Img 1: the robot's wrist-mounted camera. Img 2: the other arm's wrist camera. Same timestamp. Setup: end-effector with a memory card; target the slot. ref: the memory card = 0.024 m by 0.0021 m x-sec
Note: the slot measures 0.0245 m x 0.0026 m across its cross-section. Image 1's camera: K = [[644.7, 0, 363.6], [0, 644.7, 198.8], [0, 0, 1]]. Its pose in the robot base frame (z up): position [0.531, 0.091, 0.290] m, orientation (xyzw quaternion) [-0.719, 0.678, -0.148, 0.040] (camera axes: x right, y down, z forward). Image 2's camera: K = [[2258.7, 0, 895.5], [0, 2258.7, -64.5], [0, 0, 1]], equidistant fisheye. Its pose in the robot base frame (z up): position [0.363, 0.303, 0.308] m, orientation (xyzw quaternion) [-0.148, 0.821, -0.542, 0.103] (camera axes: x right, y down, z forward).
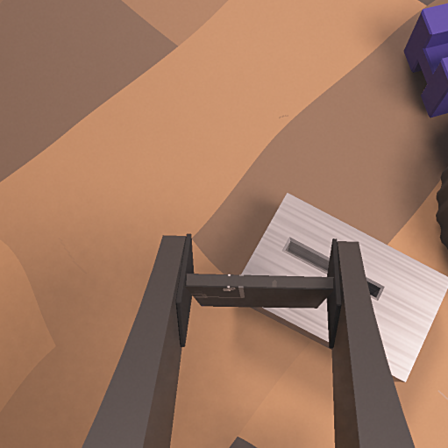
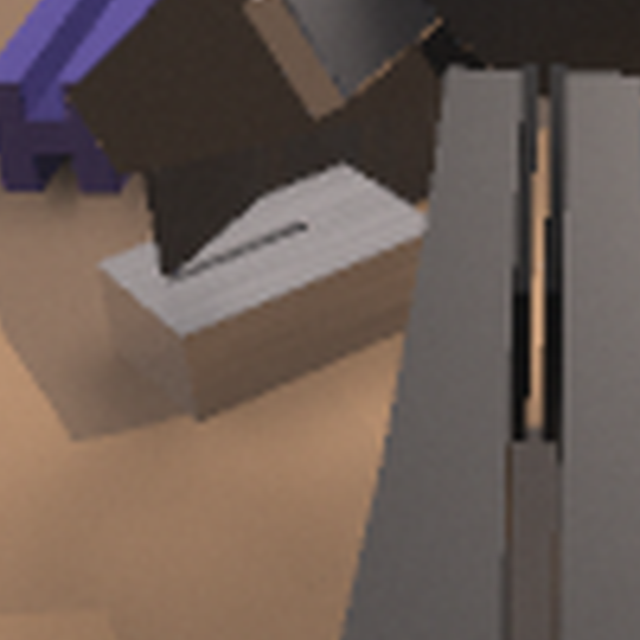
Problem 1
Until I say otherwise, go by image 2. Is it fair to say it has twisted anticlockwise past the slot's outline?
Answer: Yes

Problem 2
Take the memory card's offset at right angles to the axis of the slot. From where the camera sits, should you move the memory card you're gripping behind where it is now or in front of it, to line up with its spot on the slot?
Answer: Behind

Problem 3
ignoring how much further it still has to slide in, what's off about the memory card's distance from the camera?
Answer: it's too close

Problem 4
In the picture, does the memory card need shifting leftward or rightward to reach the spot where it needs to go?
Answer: It needs shifting rightward.

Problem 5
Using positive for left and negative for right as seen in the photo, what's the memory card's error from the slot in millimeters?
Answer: +2.9 mm
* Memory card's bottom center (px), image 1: (260, 302)
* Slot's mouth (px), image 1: (333, 268)
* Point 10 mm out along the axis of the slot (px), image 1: (338, 261)
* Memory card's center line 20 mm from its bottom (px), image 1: (260, 290)
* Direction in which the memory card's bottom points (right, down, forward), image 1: [-0.16, 0.26, 0.95]
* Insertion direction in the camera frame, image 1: [-0.16, 0.26, 0.95]
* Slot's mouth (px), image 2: (237, 249)
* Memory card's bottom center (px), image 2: (214, 234)
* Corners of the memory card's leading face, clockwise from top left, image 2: (160, 274), (254, 193), (266, 196), (172, 277)
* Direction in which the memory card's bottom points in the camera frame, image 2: [0.01, 0.92, 0.39]
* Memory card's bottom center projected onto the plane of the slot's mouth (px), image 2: (229, 318)
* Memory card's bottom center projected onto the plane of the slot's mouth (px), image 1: (259, 308)

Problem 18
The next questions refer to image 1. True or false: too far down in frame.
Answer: True

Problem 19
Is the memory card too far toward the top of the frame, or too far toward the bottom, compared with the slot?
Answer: Too far toward the bottom
